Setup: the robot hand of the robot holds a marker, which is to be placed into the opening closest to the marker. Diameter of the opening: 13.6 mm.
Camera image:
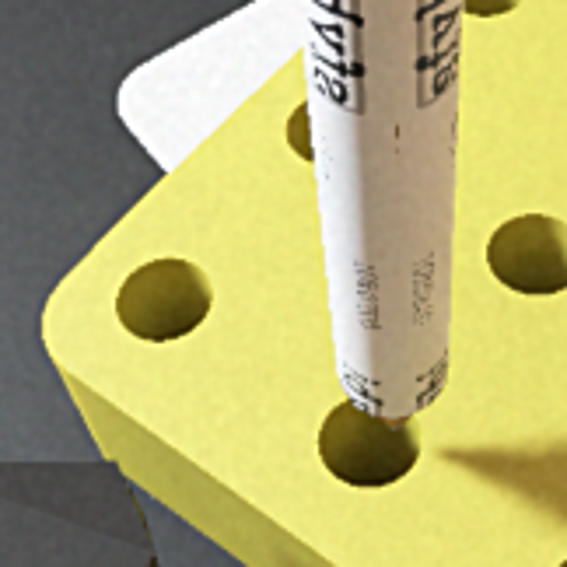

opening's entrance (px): (370, 440)
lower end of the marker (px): (395, 426)
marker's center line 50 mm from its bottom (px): (387, 200)
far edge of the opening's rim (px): (365, 394)
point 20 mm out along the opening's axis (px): (361, 368)
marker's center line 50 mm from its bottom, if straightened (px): (379, 202)
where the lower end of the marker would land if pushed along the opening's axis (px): (396, 442)
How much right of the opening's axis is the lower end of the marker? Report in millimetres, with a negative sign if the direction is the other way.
3.4
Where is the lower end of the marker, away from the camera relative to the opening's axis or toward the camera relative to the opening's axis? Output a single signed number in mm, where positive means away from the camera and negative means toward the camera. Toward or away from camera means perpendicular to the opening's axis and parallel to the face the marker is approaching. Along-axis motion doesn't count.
-0.7
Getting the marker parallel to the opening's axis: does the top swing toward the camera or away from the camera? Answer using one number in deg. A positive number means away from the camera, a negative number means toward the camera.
0
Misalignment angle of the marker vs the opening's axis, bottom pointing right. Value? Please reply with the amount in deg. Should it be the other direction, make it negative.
-1
